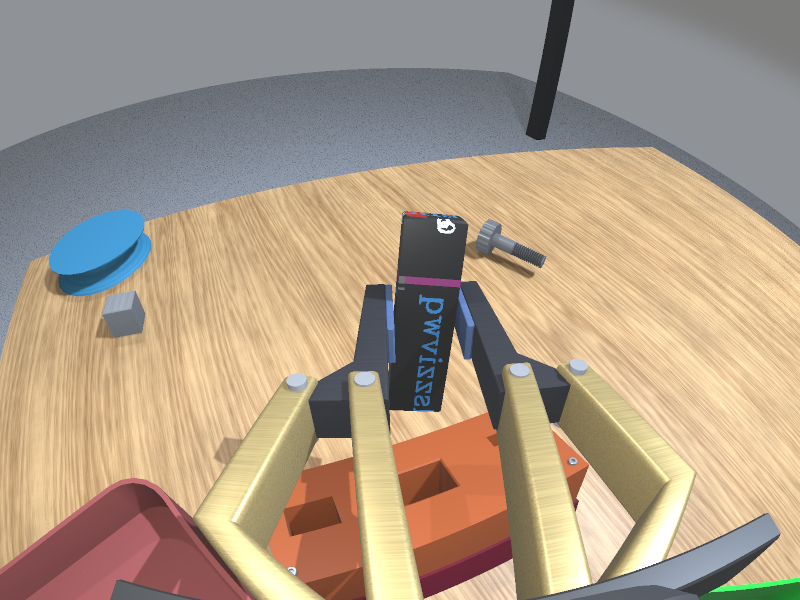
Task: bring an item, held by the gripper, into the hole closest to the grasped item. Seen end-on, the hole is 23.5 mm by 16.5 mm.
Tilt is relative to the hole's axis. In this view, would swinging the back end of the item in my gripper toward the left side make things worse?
No

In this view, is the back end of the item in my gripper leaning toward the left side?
No

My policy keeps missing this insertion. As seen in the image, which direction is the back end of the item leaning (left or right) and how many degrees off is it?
Right, 7 degrees

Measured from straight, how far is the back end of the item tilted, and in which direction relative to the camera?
5°, away from the camera

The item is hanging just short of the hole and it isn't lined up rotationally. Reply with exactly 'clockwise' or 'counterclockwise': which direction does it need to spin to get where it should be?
counterclockwise

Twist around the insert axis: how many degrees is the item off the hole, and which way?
20°, clockwise

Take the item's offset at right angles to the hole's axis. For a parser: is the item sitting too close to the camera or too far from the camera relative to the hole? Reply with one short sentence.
It is too far from the camera.

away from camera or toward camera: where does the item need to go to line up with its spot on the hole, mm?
toward camera, 7 mm

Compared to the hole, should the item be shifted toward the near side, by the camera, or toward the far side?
Toward the near side, 7 mm.

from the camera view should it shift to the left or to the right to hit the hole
to the right

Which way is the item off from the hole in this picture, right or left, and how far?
Left, 3 mm

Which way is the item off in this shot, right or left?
It's off to the left.
